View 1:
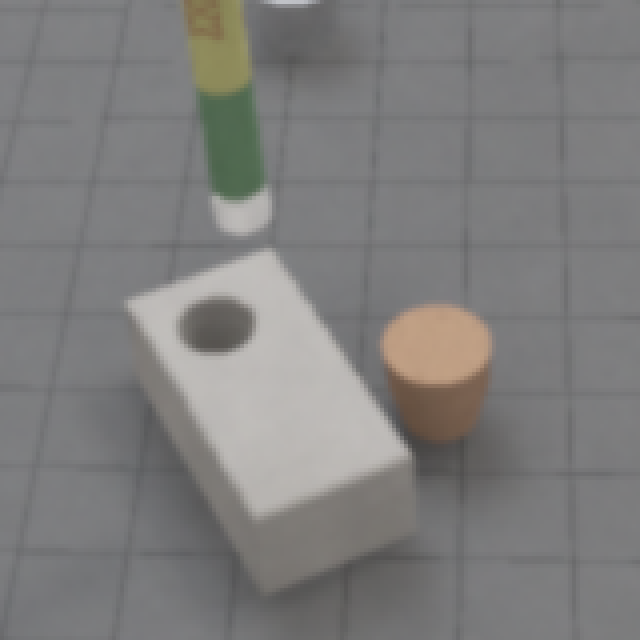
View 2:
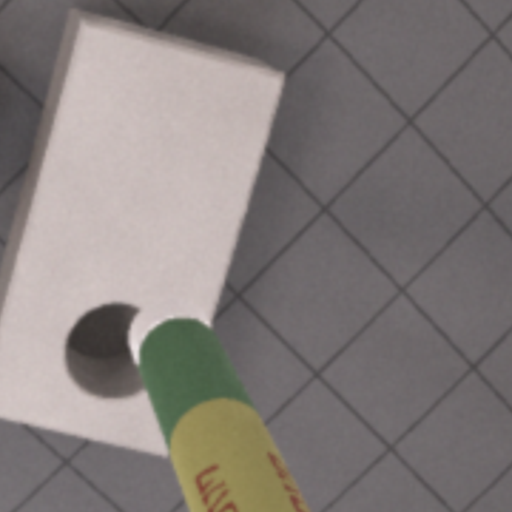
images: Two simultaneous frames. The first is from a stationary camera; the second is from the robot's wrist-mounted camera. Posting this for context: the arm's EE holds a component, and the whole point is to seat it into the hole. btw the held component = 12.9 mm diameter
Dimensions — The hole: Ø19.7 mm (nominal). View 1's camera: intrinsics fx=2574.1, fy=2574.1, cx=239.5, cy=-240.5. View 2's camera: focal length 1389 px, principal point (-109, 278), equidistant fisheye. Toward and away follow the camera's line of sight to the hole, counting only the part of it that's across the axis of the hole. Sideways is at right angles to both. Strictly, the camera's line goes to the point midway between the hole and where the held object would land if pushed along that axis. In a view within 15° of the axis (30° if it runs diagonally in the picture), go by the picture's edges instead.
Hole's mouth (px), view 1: (216, 324)
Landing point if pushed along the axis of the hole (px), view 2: (130, 253)
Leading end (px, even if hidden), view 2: (168, 333)
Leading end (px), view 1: (243, 217)
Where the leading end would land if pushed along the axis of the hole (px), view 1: (259, 372)

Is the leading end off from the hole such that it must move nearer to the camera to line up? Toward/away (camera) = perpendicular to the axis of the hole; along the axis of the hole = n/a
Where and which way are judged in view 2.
No

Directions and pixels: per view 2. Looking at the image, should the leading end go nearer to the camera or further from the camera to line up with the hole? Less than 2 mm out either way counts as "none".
Further
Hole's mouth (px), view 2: (115, 352)
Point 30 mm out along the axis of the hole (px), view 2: (134, 407)
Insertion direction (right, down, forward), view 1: [0.08, 0.84, 0.53]
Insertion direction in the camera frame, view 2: [0.04, -0.27, 0.96]
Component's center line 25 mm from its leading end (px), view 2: (196, 395)
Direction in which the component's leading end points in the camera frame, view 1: [0.11, 0.85, 0.51]
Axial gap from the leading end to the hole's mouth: 49.8 mm

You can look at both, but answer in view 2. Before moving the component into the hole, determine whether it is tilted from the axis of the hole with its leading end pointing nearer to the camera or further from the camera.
Nearer

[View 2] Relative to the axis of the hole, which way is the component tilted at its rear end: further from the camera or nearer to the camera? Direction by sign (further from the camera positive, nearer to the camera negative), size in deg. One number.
2
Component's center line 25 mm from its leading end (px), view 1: (231, 133)

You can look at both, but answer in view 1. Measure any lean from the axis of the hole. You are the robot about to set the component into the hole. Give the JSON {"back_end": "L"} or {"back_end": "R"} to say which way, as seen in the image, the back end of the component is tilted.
{"back_end": "L"}
